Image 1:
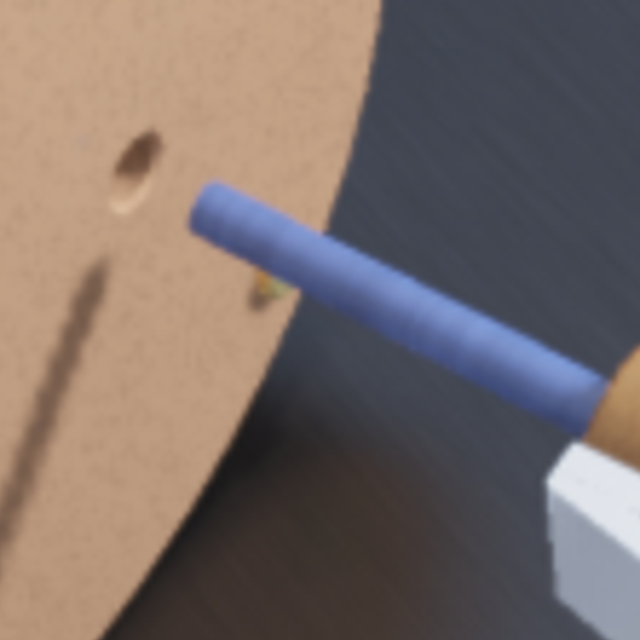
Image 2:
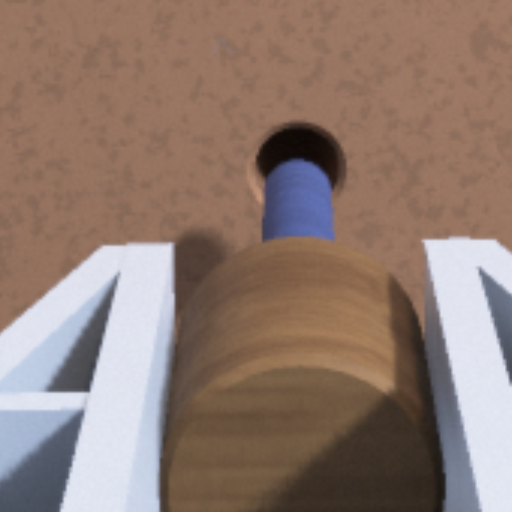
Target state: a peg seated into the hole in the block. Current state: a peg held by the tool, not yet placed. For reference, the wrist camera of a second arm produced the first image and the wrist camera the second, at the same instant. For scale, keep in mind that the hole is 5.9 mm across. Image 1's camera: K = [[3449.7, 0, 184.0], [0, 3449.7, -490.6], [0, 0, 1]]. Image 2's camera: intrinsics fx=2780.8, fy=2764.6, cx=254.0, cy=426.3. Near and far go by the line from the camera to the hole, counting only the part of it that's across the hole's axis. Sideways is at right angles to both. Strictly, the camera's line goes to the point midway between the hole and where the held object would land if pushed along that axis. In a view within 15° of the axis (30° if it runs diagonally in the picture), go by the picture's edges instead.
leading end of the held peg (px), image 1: (205, 208)
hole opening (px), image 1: (136, 172)
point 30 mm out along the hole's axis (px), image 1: (460, 340)
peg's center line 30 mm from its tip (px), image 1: (538, 380)
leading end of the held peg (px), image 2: (297, 193)
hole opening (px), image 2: (297, 170)
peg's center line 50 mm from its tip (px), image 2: (300, 430)
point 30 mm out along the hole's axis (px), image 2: (298, 286)
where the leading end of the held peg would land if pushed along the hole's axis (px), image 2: (296, 170)
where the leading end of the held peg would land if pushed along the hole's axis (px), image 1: (136, 172)
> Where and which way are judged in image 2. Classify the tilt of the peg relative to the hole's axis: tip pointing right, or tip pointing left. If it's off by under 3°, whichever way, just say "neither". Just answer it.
neither
